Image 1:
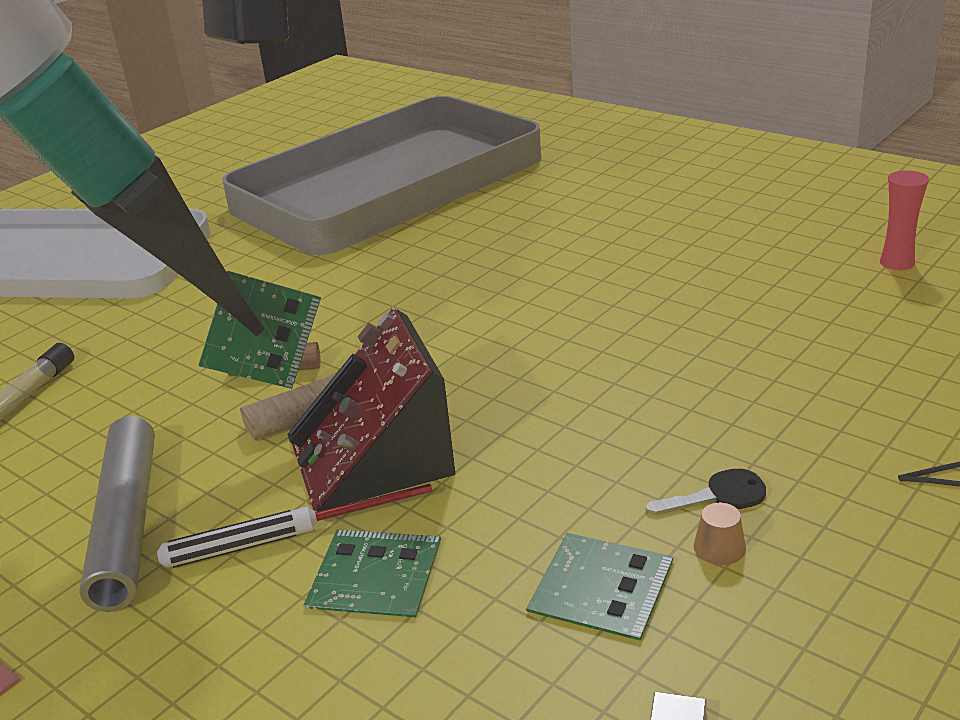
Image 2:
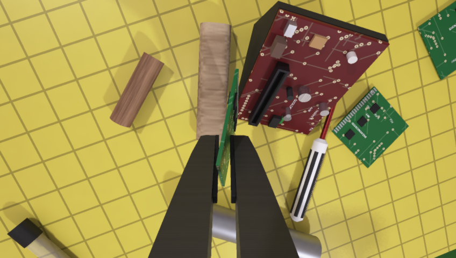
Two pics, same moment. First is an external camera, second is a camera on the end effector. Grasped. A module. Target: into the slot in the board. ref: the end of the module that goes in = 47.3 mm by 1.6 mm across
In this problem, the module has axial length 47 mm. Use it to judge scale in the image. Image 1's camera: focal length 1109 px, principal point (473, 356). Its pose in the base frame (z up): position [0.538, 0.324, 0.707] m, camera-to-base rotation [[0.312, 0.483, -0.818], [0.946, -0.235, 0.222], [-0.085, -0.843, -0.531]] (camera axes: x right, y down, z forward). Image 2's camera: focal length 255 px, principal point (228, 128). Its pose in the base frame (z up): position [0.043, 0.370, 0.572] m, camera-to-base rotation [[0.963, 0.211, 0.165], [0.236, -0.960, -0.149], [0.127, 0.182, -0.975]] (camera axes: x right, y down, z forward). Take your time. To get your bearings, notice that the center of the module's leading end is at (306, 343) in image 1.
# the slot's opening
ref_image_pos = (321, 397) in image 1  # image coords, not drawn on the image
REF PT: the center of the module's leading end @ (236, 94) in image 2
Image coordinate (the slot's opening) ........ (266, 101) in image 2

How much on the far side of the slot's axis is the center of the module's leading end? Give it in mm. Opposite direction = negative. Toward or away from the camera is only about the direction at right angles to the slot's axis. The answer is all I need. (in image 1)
17
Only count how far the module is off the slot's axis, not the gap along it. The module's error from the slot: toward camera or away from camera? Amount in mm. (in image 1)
Away from camera, 17 mm.
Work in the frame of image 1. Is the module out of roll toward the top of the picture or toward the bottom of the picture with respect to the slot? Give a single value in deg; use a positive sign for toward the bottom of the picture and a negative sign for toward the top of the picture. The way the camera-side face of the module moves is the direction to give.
-15
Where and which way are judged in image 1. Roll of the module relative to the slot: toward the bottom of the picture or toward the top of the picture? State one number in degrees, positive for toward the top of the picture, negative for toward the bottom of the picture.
15
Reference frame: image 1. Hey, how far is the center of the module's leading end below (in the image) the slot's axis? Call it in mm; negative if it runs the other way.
-20
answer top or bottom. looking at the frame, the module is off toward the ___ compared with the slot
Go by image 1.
top
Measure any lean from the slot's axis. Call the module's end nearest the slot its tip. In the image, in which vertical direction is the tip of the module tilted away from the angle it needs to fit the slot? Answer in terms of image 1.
Up
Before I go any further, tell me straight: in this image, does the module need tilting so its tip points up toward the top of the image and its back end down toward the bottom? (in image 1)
No
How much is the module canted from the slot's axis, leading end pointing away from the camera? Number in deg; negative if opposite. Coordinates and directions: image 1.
-8
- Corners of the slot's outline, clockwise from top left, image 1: (351, 358), (352, 361), (291, 436), (290, 433)
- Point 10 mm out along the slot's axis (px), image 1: (304, 388)
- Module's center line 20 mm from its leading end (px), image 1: (267, 332)
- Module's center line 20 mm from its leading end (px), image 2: (230, 127)
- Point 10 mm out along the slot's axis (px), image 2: (266, 113)
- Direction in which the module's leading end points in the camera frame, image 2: [0.18, -0.91, 0.37]
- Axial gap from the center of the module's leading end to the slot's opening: 13 mm
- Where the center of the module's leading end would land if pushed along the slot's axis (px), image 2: (238, 78)
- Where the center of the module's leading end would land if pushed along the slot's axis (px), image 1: (327, 355)
